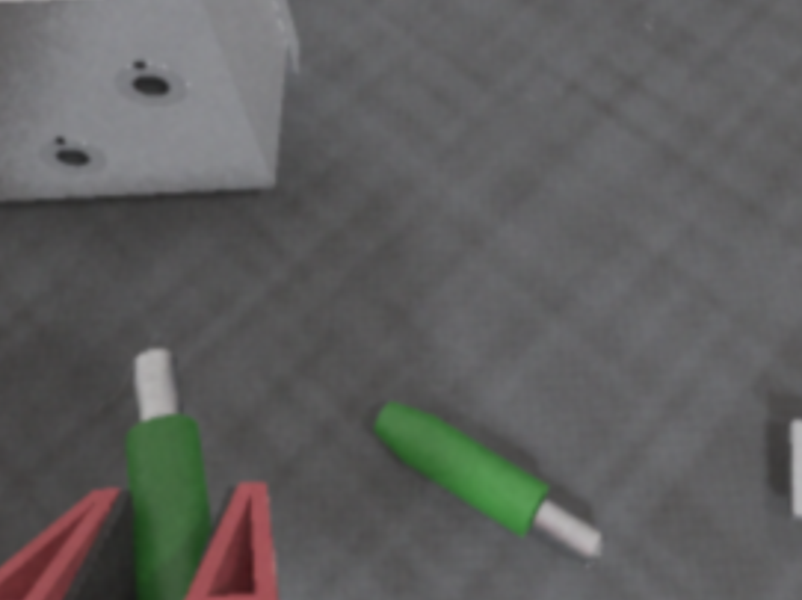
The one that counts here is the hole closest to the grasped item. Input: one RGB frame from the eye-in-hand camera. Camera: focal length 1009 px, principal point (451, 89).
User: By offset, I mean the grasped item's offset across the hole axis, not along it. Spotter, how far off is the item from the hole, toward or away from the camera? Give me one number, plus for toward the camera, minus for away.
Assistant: +6.3 mm
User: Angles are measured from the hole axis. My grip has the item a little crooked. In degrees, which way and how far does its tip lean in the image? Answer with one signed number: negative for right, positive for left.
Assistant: 11.4°
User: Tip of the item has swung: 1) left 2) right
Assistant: 1
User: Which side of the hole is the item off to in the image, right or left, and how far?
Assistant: Right, 6.5 mm
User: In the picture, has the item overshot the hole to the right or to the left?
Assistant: It has overshot to the right.
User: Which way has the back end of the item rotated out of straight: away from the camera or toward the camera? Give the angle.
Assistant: Toward the camera, 16.1°
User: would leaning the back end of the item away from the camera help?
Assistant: yes
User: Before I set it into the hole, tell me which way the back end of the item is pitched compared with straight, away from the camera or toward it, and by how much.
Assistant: Toward the camera by 16.1°
